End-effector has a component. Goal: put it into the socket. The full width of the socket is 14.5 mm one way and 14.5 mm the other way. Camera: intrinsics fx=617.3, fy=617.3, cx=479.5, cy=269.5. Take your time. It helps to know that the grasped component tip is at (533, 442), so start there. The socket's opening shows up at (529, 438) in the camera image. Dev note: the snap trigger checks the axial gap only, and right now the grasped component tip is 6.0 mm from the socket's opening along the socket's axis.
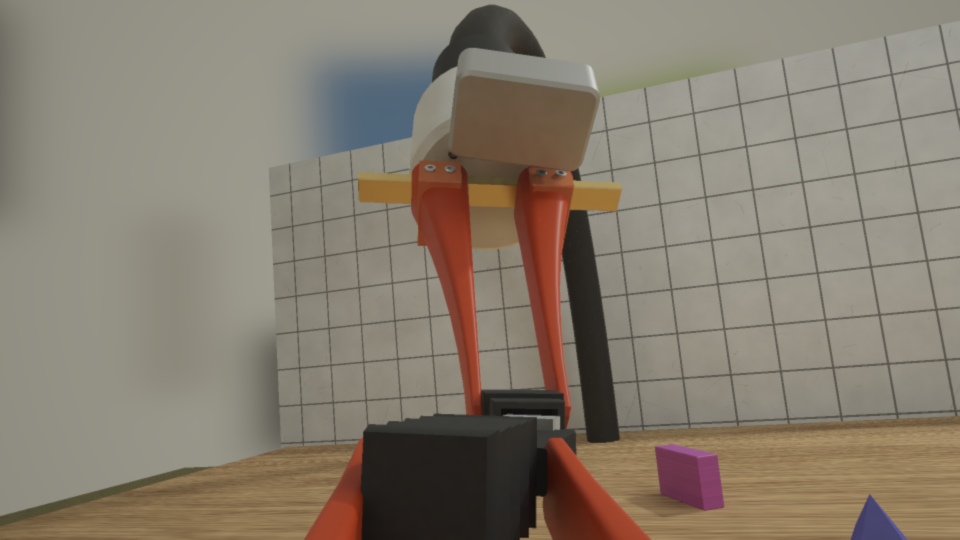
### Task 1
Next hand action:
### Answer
Tilt the component's rear end 21.0° right, pivoting on its tip. Then push it straight in.
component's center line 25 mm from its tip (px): (510, 454)
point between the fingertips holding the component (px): (461, 476)
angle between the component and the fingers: 24.4°
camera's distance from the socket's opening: 16.1 cm
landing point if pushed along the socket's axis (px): (529, 439)
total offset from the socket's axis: 0 mm
